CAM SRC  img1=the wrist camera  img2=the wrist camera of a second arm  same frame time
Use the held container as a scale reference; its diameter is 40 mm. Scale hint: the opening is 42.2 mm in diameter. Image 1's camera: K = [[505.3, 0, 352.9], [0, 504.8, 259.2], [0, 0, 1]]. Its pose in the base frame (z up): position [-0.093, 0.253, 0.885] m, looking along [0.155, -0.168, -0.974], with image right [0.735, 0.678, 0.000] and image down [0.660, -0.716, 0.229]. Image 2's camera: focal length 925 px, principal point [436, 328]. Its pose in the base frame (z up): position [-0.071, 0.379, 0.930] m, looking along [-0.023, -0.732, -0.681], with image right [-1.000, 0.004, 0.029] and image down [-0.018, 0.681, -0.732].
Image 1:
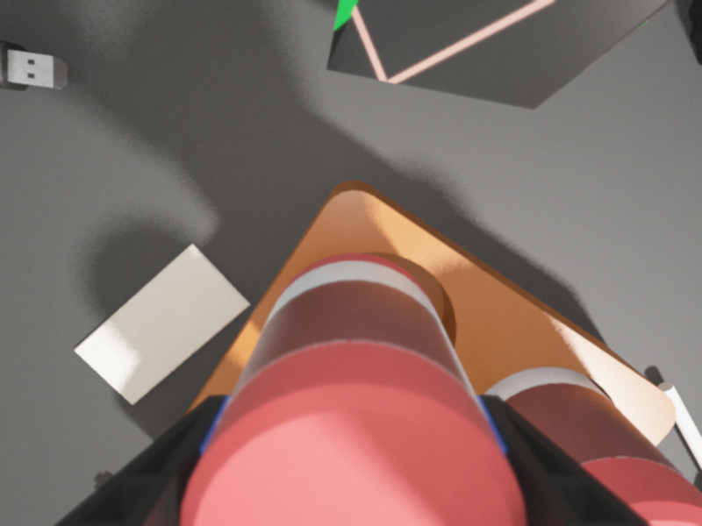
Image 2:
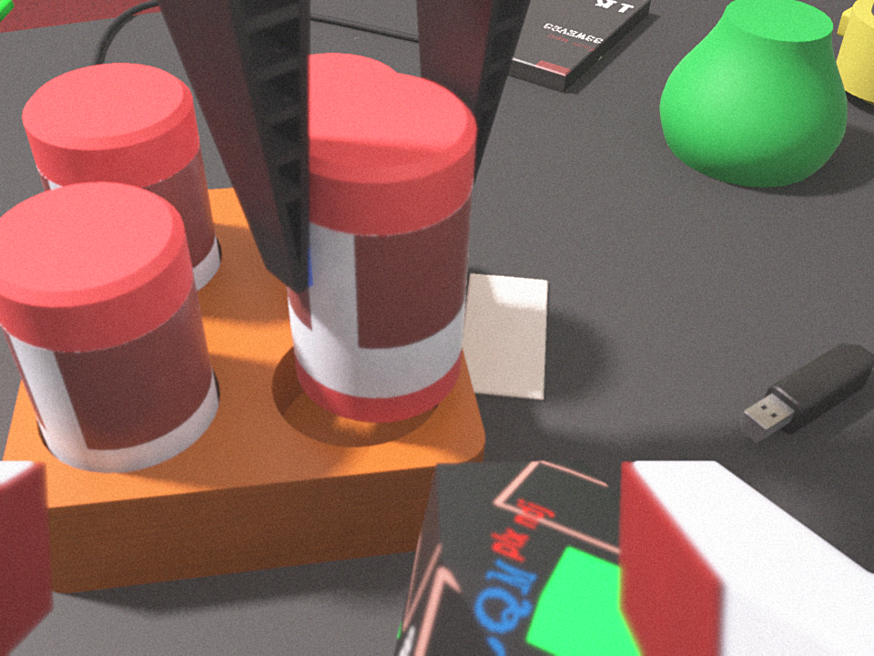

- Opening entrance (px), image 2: [358, 380]
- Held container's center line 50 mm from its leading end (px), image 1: [353, 453]
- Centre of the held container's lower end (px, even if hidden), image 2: [378, 366]
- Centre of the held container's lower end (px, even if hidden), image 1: [353, 330]
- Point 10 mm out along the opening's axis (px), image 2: [357, 351]
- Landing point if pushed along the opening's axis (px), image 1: [353, 325]
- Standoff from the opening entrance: 3.2 mm
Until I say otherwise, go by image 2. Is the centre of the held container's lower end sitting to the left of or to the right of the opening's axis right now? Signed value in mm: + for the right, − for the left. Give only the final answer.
5.2
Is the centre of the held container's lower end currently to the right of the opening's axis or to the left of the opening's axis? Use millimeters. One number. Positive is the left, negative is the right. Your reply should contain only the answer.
-5.2
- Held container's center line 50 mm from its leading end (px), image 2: [375, 197]
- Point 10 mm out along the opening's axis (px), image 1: [374, 349]
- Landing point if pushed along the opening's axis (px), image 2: [379, 375]
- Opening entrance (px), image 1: [373, 333]
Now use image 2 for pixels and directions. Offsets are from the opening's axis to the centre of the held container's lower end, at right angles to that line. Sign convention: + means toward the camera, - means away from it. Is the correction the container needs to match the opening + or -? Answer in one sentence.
The correction is +.
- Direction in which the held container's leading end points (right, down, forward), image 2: [-0.03, 0.73, 0.68]
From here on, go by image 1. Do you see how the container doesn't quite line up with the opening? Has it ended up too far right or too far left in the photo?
It's ended up too far left.
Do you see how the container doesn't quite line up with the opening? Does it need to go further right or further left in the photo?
It needs to go further right.
